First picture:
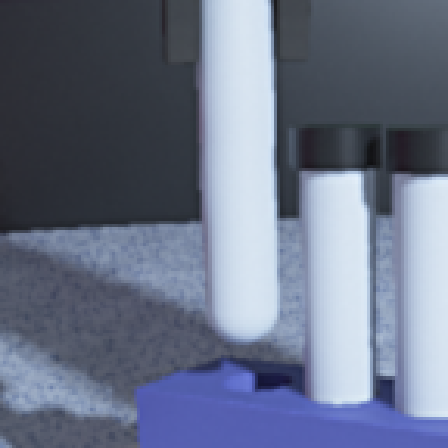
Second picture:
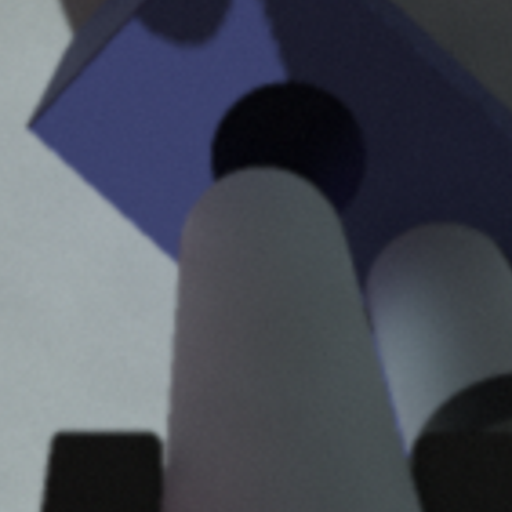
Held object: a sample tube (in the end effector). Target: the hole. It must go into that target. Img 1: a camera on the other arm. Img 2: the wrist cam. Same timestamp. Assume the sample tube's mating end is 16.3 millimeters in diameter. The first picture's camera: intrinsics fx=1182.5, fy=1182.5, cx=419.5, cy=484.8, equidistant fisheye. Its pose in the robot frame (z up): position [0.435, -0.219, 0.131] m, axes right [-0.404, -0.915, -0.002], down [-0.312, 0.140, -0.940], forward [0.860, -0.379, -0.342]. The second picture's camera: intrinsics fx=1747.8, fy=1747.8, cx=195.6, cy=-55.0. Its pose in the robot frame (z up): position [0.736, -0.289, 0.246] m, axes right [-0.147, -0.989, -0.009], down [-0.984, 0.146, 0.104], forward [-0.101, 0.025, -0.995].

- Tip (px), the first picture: (243, 342)
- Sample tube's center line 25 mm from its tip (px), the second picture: (267, 305)
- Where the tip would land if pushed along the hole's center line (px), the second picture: (257, 203)
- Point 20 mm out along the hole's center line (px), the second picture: (297, 204)
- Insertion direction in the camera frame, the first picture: [0.00, 0.94, 0.34]
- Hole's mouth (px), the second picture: (288, 157)
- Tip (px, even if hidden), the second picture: (260, 230)

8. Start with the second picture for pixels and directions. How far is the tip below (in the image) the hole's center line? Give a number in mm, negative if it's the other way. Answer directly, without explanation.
5

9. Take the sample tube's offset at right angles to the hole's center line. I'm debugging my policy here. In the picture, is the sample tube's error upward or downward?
Downward

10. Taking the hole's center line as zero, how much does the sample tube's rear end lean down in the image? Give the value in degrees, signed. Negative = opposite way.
0
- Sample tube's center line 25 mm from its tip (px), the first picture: (239, 233)
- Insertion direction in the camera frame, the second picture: [0.01, -0.10, 0.99]

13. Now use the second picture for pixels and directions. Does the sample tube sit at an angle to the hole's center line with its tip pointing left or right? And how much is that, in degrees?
0 degrees
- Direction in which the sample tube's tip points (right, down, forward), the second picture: [0.01, -0.10, 0.99]
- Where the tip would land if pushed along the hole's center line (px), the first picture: (245, 388)
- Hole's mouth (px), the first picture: (257, 381)
